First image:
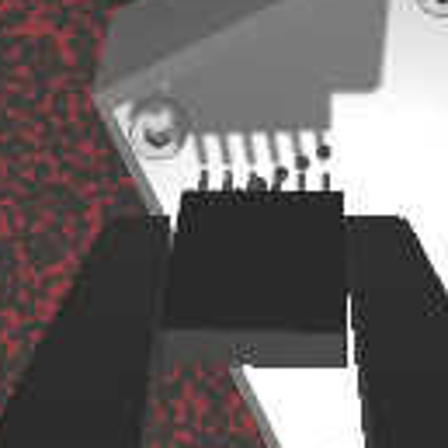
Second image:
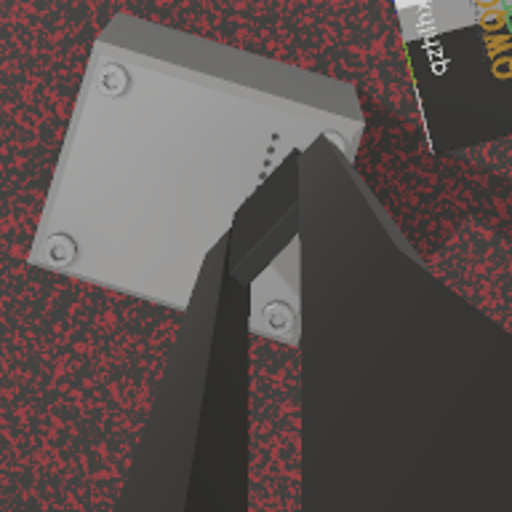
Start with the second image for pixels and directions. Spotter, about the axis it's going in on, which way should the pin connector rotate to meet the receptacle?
Counterclockwise

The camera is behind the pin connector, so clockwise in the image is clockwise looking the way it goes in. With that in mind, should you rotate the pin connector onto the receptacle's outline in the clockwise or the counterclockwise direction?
Rotate it in the counterclockwise direction.

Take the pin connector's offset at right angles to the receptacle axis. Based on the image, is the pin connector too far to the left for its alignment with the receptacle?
No

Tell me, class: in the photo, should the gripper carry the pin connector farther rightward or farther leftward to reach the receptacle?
It should carry it farther leftward.

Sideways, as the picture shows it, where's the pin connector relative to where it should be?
Too far right

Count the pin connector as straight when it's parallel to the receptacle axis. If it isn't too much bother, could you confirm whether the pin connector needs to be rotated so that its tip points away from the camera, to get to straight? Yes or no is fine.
No

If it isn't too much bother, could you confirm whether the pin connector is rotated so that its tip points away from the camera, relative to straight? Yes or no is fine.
Yes

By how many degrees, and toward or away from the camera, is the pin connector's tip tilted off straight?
2 degrees, away from the camera.
